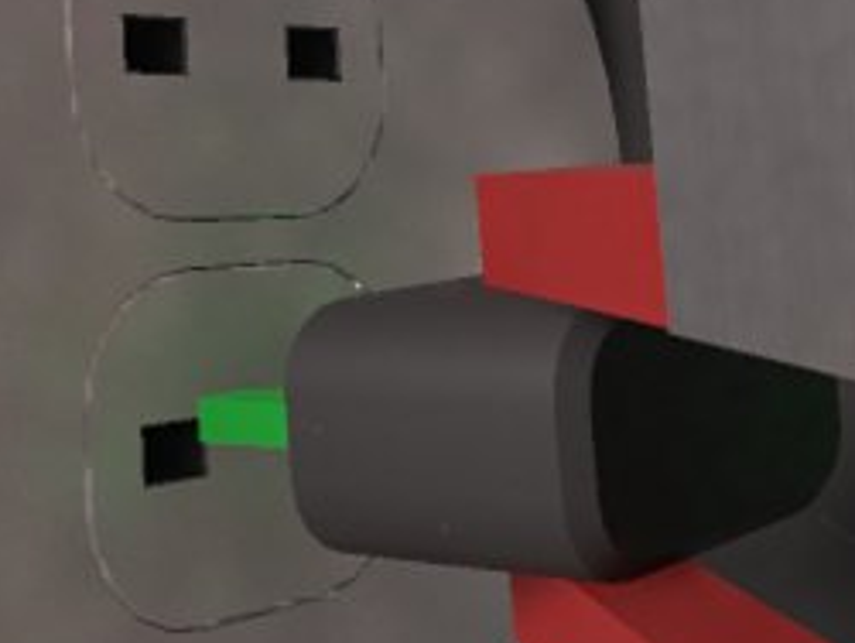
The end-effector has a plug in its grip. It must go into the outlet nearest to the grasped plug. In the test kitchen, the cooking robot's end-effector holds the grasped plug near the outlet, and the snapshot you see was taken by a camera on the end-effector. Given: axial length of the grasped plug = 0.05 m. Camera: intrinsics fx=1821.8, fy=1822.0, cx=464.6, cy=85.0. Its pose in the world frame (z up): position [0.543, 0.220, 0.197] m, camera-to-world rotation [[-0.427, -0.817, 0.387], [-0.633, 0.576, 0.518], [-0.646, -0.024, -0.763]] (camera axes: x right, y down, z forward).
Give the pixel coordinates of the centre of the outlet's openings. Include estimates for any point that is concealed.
(257, 437)
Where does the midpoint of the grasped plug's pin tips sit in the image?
(303, 396)
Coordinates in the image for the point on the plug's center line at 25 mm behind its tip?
(492, 403)
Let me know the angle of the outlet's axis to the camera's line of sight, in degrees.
43
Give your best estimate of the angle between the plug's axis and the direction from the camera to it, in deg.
44
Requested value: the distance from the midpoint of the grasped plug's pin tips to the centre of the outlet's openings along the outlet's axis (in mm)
5.4
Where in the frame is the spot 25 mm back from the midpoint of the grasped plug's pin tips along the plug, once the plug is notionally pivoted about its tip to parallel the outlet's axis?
(494, 399)
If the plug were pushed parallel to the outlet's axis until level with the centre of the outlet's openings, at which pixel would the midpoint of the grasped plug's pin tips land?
(266, 395)
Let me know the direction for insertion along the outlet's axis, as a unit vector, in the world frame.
[0.49, 0.87, 0.00]
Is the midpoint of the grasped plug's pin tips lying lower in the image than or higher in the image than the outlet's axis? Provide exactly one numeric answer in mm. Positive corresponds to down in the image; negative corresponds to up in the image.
-4.2
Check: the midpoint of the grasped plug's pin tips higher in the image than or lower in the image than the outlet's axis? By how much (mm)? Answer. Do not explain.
4.2 mm higher
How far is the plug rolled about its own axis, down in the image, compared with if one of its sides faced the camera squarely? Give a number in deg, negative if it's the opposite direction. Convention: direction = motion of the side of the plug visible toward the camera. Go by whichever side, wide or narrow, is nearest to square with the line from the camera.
11
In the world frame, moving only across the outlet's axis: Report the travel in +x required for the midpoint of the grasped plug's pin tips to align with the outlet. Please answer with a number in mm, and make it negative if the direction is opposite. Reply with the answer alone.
-3.5
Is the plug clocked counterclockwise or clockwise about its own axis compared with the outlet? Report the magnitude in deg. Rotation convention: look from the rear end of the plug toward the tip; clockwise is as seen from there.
3° counterclockwise
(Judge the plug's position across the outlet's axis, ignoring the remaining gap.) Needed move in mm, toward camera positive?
0.9 mm
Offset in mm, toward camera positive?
-0.9 mm
